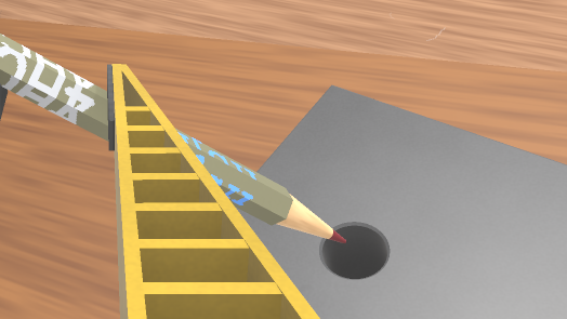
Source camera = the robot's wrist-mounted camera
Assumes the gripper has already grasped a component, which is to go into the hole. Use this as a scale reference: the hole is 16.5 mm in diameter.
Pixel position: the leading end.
(344, 241)

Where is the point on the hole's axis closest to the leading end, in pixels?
(347, 224)

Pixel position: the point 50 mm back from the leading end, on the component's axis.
(190, 159)

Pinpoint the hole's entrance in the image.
(353, 249)

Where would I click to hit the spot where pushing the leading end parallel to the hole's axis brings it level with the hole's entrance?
(351, 266)

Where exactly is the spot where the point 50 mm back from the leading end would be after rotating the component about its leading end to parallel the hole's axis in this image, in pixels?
(307, 102)

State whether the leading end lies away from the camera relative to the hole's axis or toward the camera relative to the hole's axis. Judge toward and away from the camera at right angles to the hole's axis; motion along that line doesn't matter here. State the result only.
Toward

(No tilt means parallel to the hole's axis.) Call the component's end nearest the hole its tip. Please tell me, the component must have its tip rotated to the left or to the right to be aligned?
To the left.

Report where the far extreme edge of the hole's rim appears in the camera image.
(347, 224)

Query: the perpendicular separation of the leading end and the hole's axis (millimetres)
5.1 mm
